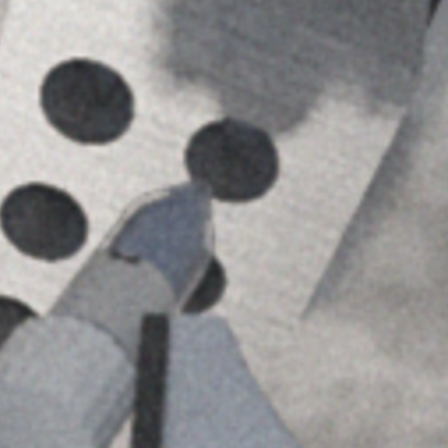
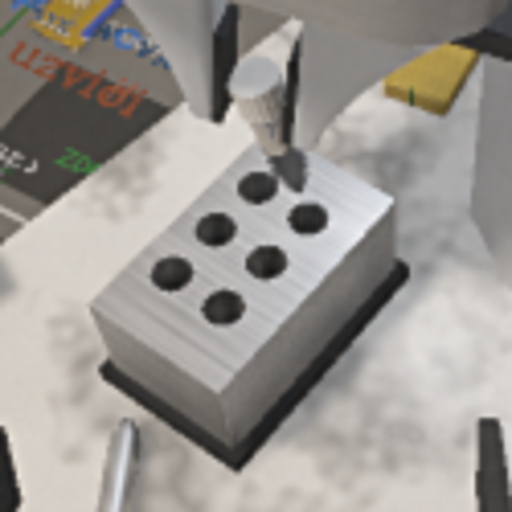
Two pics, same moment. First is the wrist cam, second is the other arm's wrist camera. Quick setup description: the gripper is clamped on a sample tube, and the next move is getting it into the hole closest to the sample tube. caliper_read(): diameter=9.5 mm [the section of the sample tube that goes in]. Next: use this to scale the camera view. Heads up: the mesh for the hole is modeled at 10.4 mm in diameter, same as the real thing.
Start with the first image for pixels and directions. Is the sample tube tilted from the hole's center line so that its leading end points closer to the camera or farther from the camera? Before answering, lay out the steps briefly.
Leading end at (200, 188)
30 mm back along its center line: (74, 370)
If it were straight, that would be at (140, 375)
The difference has a component of 19.1 px farther from the camera
At about 9.29 px/mm, that's 19.1 / 9.29 = 2.1 mm
Its tail end leans asin(2.1 / 30) = 4° that way, so its leading end points closer to the camera
Answer: Closer

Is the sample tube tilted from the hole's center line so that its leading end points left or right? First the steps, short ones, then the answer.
Leading end at (200, 188)
30 mm back along its center line: (74, 370)
If it were straight, that would be at (140, 375)
The difference has a component of 65.0 px left
At about 12.06 px/mm, that's 65.0 / 12.06 = 5.4 mm
Its tail end leans asin(5.4 / 30) = 10° that way, so its leading end points right
Answer: Right
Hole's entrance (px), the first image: (232, 161)
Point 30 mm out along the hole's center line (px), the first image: (182, 332)
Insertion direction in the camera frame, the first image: [0.12, -0.55, 0.83]
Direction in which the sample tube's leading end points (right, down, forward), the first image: [0.30, -0.54, 0.79]
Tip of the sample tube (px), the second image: (300, 191)
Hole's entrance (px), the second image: (308, 218)
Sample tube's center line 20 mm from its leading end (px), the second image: (277, 136)
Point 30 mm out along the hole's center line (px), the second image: (299, 139)
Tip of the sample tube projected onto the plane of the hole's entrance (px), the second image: (302, 212)
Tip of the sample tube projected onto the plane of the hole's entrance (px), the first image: (213, 147)
